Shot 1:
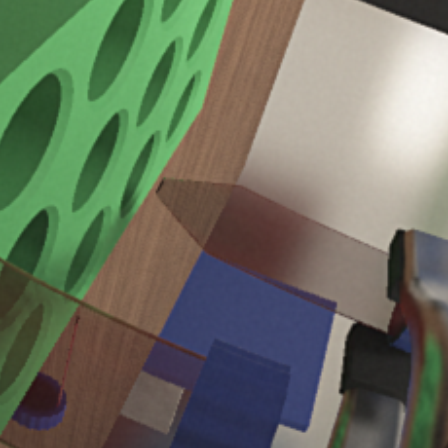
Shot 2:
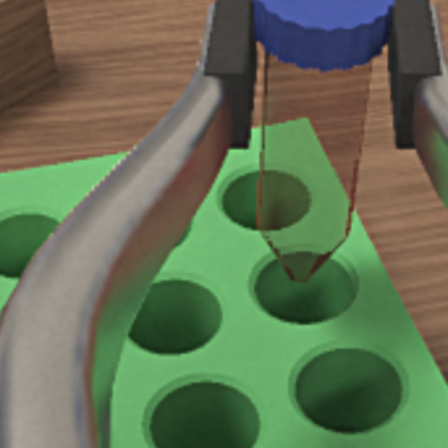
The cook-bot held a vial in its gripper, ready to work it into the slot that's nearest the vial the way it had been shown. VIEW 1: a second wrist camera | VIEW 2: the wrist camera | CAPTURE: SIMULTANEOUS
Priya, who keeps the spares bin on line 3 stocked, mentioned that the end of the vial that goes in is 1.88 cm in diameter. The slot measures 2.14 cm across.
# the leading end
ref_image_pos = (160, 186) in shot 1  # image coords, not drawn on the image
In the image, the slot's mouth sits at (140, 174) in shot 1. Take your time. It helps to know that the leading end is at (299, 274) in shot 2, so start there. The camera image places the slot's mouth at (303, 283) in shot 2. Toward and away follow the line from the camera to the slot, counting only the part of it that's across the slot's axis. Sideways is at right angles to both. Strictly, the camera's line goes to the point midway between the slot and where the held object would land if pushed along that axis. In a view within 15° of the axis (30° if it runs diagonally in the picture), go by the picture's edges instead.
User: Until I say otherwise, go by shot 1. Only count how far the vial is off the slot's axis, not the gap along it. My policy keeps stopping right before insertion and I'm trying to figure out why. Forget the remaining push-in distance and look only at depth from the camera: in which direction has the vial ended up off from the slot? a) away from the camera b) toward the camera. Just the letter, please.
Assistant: b
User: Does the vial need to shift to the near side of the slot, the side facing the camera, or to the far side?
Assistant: far
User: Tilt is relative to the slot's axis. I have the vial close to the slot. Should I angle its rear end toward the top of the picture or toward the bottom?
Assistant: Top
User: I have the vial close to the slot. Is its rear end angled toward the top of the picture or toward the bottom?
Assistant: Bottom
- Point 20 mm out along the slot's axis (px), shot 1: (215, 207)
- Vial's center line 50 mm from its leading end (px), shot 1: (350, 278)
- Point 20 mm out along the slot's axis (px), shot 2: (302, 220)
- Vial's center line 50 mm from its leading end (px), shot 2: (315, 96)
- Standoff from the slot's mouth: 5.9 mm
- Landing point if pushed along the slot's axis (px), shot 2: (299, 292)
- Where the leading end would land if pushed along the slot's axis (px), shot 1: (137, 175)
